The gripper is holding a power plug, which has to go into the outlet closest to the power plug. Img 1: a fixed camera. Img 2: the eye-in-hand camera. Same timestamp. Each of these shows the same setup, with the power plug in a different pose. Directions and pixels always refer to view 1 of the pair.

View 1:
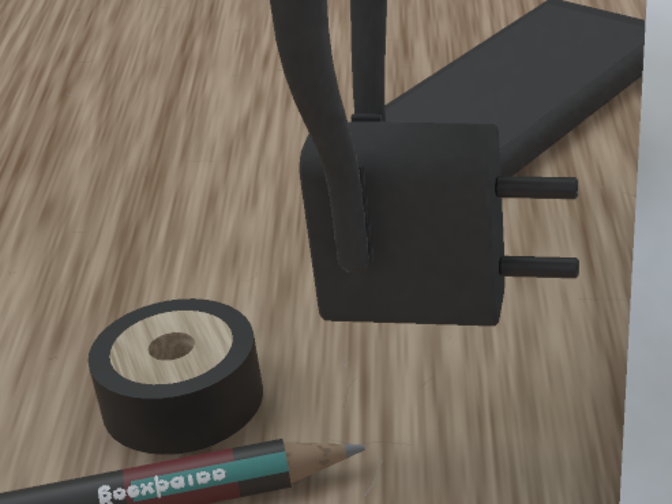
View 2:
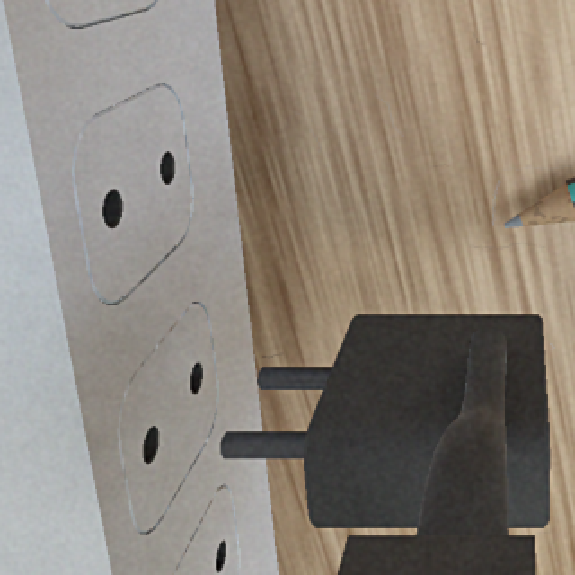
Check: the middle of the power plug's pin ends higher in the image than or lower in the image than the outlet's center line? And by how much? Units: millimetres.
0 mm
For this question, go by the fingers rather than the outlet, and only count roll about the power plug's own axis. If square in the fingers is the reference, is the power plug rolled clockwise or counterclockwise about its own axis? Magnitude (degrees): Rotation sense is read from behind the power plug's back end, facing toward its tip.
0 degrees
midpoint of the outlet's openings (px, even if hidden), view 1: (638, 230)
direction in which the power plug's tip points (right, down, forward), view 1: [0.99, 0.03, -0.12]

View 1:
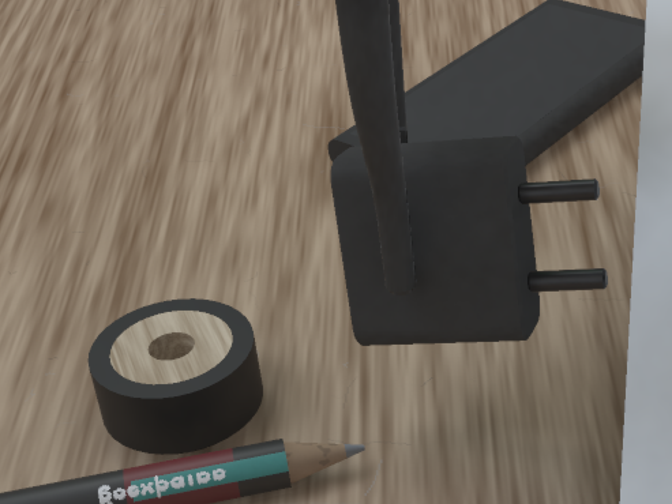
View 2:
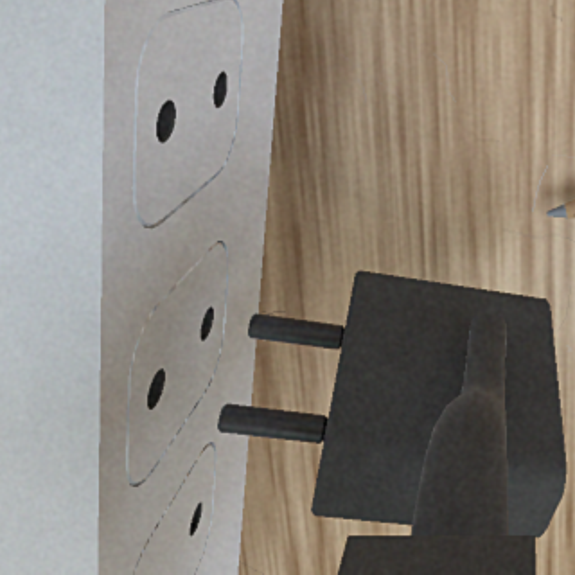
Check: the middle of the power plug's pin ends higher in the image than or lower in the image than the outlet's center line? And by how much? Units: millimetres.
lower, 1 mm
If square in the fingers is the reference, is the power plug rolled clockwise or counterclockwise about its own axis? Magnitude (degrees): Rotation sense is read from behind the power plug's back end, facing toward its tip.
counterclockwise, 18 degrees
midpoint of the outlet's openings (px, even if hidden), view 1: (638, 230)
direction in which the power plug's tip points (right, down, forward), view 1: [0.97, -0.04, -0.24]

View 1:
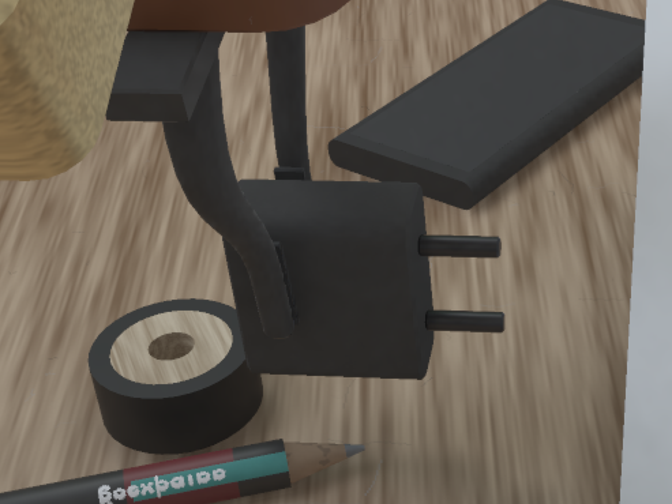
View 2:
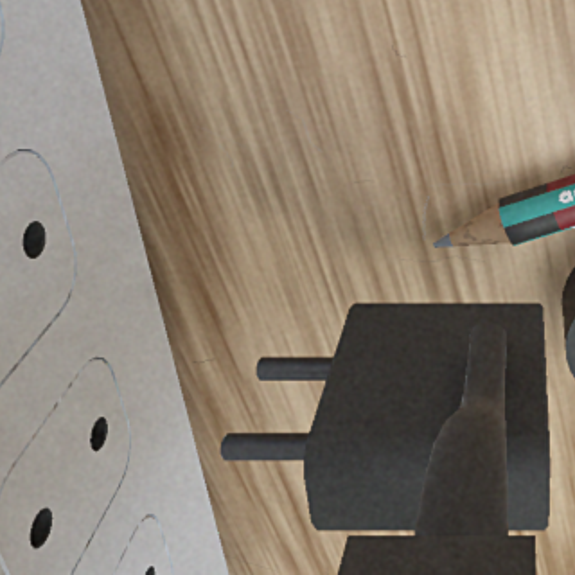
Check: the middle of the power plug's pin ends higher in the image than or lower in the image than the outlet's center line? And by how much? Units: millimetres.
lower, 12 mm
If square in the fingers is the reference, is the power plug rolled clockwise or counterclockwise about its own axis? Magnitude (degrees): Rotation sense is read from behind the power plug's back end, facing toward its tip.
counterclockwise, 8 degrees
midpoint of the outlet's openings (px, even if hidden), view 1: (638, 230)
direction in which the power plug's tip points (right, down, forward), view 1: [0.99, 0.03, -0.12]
